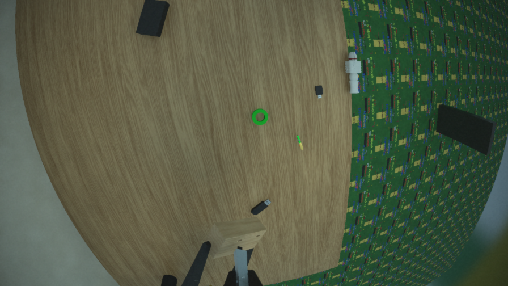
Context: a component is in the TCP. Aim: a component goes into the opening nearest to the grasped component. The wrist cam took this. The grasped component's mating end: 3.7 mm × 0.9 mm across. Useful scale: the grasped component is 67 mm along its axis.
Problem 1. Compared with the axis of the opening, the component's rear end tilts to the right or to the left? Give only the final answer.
Left
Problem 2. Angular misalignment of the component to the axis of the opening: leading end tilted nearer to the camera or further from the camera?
Further
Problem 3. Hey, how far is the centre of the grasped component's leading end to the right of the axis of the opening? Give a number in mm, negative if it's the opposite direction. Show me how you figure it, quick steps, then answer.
Leading end at [239, 247], opening at [239, 240]
Gap along the axis ≈ 3.8 mm
Pushed straight in, it lands at [237, 243]
Its miss has a component of 3.8 px to the left
Scale that way ≈ 1.31 px/mm
Offset = 3.8 / 1.31 = 2.9 mm
Answer: -2.9
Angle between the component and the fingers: 23 degrees
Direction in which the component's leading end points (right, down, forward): [-0.10, -0.34, 0.94]
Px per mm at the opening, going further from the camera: 0.5
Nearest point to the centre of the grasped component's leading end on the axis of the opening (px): [242, 244]
